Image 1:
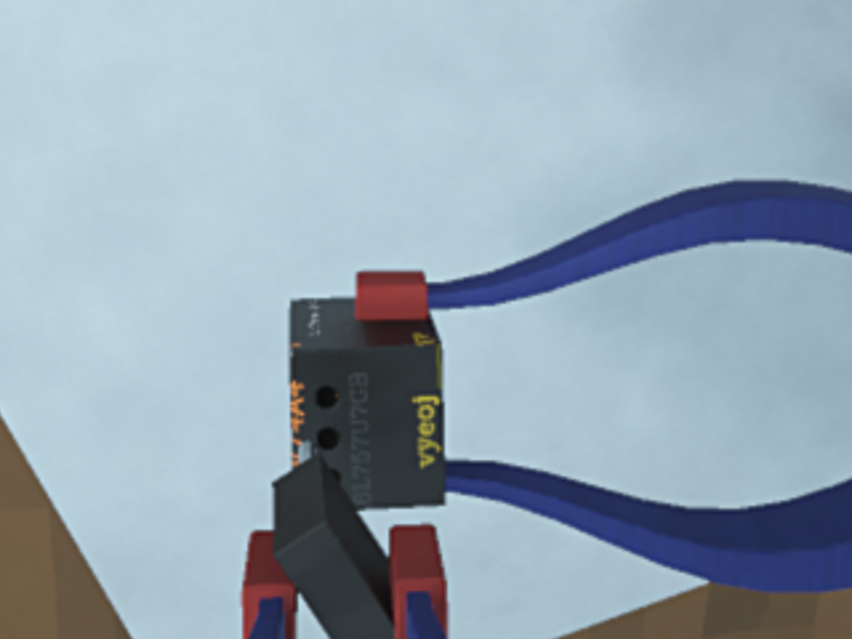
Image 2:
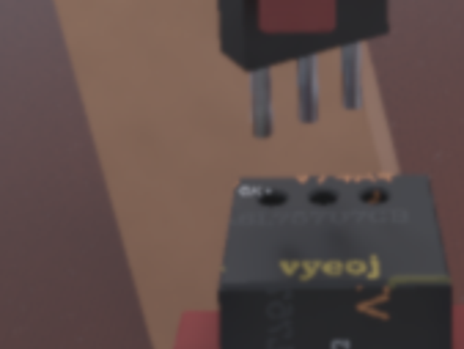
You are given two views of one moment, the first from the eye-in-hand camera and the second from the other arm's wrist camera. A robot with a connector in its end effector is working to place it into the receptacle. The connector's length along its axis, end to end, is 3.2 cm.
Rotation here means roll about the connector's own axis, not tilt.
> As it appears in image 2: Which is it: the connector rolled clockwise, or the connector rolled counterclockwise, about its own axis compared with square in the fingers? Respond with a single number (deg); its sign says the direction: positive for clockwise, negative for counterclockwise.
-30.3
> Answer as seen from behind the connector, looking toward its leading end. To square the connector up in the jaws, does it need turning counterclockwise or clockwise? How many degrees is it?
Clockwise, 30.3°
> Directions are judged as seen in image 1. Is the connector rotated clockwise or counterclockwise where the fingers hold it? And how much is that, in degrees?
Counterclockwise, 30.3°
